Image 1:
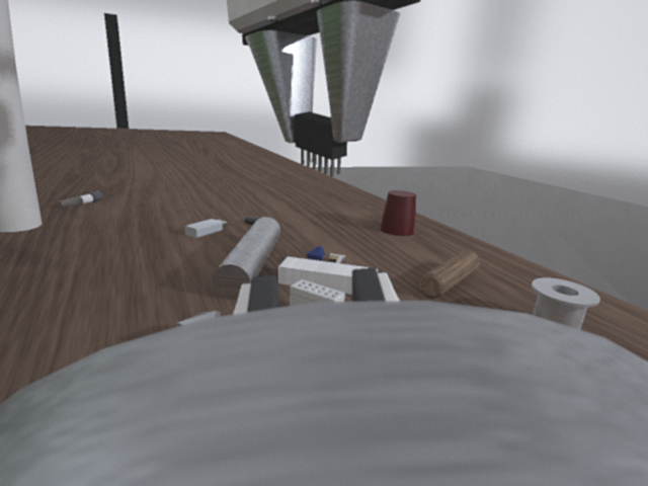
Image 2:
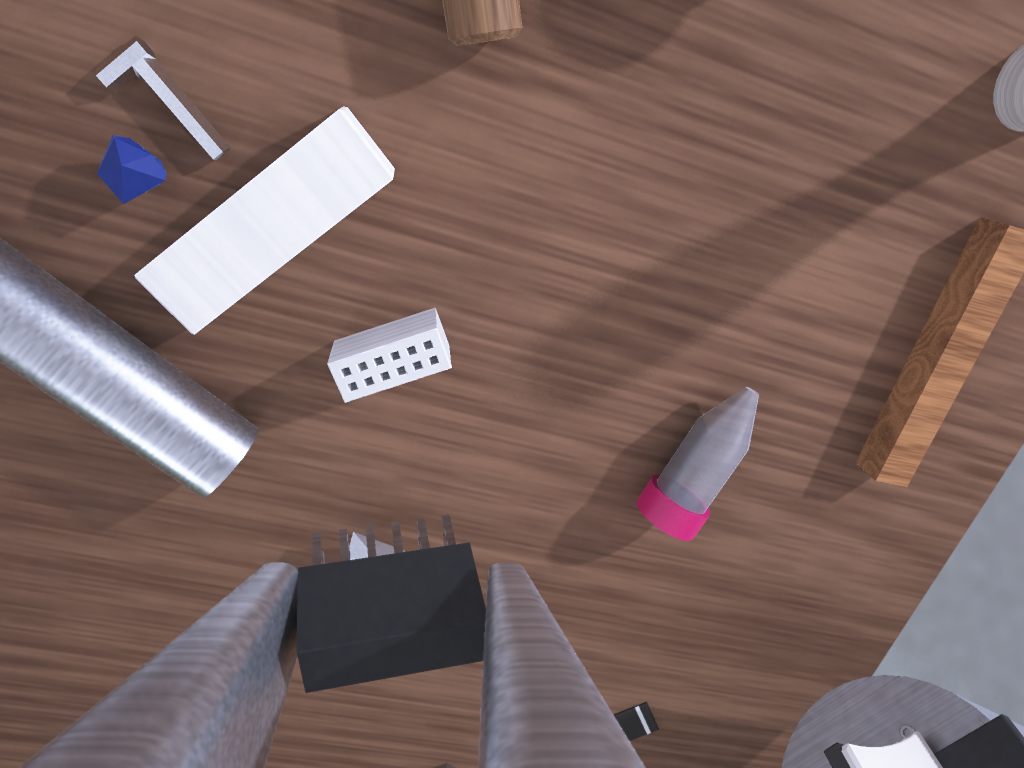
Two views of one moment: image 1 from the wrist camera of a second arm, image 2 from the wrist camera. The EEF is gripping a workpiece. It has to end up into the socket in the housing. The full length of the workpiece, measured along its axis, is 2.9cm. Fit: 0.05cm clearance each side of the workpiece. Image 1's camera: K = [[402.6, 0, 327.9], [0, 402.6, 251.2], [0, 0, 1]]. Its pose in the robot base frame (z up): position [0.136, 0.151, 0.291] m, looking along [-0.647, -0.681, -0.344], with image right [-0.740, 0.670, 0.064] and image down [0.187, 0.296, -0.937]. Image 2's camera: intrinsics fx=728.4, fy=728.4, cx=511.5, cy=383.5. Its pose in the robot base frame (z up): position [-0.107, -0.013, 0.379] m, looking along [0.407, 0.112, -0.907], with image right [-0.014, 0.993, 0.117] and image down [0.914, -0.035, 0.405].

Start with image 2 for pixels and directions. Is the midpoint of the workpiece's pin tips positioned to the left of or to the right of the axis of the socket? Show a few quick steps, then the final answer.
Leading end at (383, 535), socket at (390, 366)
Gap along the axis ≈ 78.0 mm
Pushed straight in, it lands at (394, 380)
Its miss has a component of 5.8 px to the right
Scale that way ≈ 3.42 px/mm
Offset = 5.8 / 3.42 = 1.7 mm
So: Right

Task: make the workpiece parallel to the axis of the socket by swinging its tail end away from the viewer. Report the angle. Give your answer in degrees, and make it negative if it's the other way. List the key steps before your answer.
If it were straight, the workpiece would be seen about 36° from end-on
It's seen about 45° from end-on
Its tail end leans 45 - 36 = 9° away from the viewer, so its leading end points toward the viewer
So: -9

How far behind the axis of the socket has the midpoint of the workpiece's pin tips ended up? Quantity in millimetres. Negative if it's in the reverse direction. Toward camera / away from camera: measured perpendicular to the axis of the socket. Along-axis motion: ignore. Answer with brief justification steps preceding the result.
Image 2: leading end at (383, 535), socket at (390, 366)
Image 1: leading end at (320, 168), socket at (317, 289)
Let g be the gap along the axis, d the offset away from image 2's camera, and s the offset to the right in image 2
s ≈ 1.7 mm
In image 2 it looks 33.9 mm out along the axis: 0.39 g + 0.92 d - 0.01 s = 33.9
In image 1 it looks 68.7 mm out along the axis: 0.9 g - 0.25 d - 0.35 s = 68.7
Solving: g = 78.0 mm, d = 3.8 mm
So: 3.8

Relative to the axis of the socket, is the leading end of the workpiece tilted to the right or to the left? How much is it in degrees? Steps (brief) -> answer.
Leading end at (383, 535)
20 mm back along its center line: (392, 615)
If it were straight, that would be at (378, 603)
The difference has a component of 15.1 px to the right
At about 5.71 px/mm, that's 15.1 / 5.71 = 2.6 mm
Its tail end leans asin(2.6 / 20) = 7° that way, so its leading end points to the left
So: 7° left

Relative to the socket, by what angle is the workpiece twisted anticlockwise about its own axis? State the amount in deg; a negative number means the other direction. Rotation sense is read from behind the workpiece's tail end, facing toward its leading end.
-17

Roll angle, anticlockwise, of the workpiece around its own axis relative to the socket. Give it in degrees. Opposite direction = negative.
-17
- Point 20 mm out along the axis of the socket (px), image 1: (319, 260)
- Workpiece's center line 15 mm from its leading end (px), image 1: (320, 143)
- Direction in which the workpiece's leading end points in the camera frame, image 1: [-0.01, 0.85, 0.52]
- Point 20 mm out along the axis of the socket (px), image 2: (387, 394)
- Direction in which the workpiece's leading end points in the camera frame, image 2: [-0.22, -0.55, 0.81]
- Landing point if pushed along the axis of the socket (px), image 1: (313, 291)

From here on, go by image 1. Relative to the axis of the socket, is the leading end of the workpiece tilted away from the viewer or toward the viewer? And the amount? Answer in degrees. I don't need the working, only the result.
11° away

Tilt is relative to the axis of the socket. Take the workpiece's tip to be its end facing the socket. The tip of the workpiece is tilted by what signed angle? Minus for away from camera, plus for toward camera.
-11°

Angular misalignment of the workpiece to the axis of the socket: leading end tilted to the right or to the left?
Right

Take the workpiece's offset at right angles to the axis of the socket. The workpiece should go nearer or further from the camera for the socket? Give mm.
Further, 3.8 mm.
